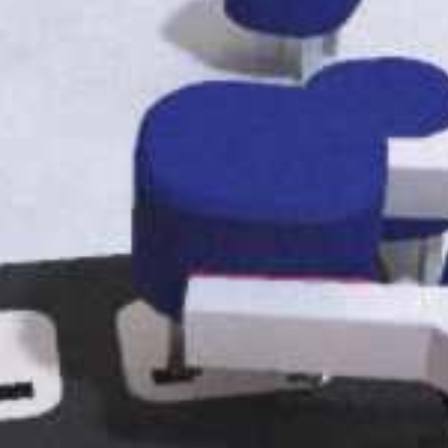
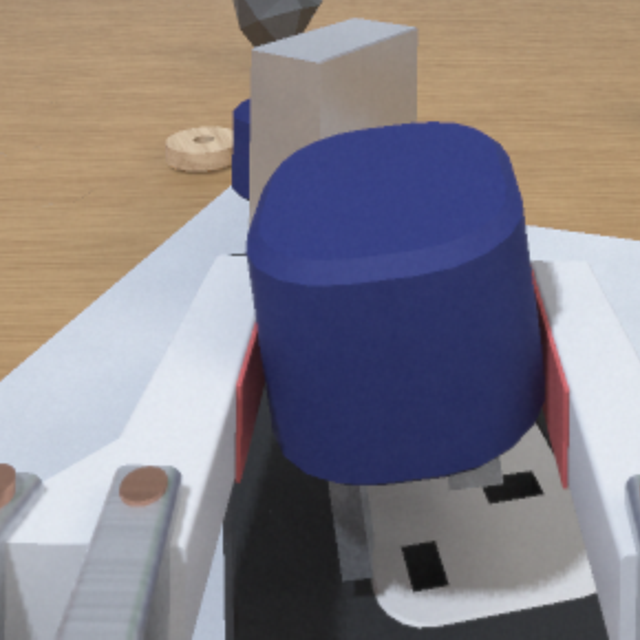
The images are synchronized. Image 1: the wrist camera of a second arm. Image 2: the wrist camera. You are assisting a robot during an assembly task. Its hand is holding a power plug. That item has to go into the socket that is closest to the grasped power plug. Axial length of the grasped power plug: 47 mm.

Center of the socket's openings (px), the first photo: (223, 340)
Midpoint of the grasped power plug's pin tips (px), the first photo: (249, 338)
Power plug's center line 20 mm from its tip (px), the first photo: (255, 258)
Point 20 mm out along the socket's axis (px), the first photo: (224, 253)
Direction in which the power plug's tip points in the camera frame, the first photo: [-0.11, 0.81, 0.57]
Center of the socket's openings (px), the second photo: (465, 494)
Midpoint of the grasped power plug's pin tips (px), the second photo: (425, 485)
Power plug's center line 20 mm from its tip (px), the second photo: (408, 357)
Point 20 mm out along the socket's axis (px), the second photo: (467, 366)
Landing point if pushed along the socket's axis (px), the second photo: (425, 521)
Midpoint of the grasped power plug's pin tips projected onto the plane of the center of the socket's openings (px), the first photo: (248, 361)
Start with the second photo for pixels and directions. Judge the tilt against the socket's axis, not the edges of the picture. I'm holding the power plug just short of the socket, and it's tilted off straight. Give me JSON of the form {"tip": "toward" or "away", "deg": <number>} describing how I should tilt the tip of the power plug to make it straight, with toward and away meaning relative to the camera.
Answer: {"tip": "toward", "deg": 4}
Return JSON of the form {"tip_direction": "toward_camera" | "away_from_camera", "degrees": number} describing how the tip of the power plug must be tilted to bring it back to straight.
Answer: {"tip_direction": "toward_camera", "degrees": 4}
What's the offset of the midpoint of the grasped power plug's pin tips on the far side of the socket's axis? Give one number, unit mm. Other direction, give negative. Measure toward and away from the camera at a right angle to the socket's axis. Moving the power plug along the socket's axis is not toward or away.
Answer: -5.8
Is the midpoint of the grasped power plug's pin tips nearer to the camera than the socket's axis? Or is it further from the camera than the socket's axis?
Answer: Nearer
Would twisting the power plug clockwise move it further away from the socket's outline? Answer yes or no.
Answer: Yes
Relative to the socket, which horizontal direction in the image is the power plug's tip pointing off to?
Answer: Right
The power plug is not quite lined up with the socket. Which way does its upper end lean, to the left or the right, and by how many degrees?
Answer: To the left, 8°
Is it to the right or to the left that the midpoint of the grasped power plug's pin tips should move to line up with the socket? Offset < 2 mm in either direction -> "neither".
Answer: Right
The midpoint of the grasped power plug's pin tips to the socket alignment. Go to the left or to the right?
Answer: Right
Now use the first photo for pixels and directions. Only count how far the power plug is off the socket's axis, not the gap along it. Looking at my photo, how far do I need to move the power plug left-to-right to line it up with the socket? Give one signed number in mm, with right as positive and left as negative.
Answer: -4.9 mm
